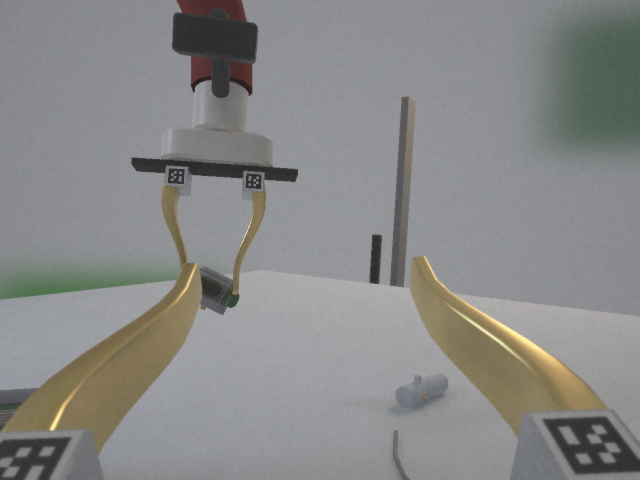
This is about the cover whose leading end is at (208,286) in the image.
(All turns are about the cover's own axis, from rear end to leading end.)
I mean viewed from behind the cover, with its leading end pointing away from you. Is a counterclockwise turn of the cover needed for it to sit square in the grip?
no
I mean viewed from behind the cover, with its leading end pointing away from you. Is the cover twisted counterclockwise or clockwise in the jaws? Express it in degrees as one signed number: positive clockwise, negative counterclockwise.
-24
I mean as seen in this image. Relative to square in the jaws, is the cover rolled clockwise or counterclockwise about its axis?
clockwise
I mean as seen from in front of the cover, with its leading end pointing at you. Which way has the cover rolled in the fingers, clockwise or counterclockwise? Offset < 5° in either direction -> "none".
clockwise
